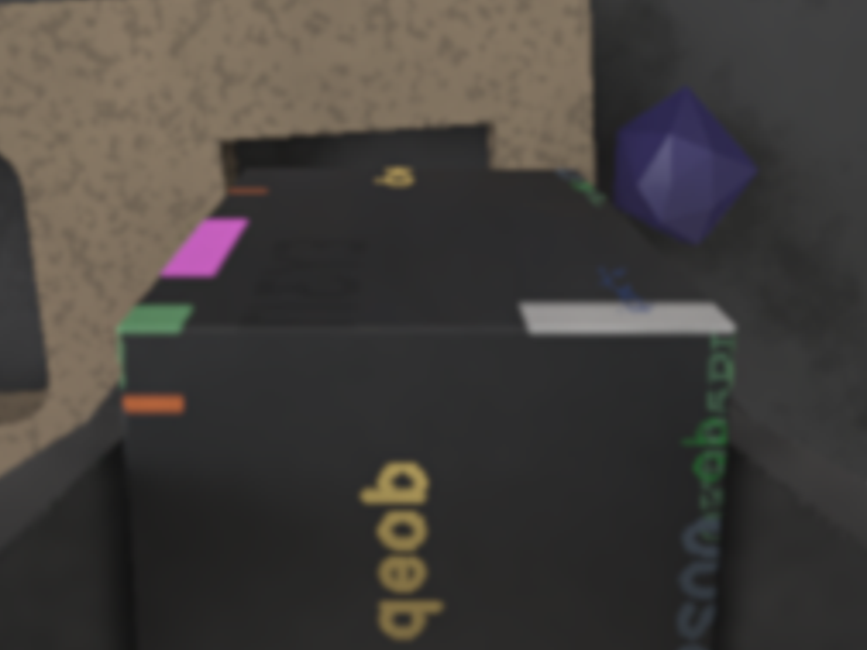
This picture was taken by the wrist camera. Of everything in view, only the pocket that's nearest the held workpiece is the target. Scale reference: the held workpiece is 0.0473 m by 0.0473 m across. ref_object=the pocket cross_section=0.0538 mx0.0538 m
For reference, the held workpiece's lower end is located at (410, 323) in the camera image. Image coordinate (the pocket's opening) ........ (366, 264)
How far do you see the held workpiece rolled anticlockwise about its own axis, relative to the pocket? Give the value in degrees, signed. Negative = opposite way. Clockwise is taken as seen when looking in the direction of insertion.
-4
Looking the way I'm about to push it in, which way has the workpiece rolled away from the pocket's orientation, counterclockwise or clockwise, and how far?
Clockwise, 4°.
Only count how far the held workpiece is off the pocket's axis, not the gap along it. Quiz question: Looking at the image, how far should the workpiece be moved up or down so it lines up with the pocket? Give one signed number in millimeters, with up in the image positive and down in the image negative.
-4.7 mm
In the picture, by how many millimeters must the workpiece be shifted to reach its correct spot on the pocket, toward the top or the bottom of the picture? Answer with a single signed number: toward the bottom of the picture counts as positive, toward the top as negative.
+4.7 mm
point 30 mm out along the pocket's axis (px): (362, 310)
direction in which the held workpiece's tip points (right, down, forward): [0.00, -0.20, 0.98]
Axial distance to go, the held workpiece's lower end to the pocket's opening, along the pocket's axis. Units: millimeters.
Hard to tell from this far: roughly 47 to 69 mm. A closer look would help.
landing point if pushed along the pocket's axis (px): (405, 241)
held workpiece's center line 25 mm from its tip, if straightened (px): (413, 386)
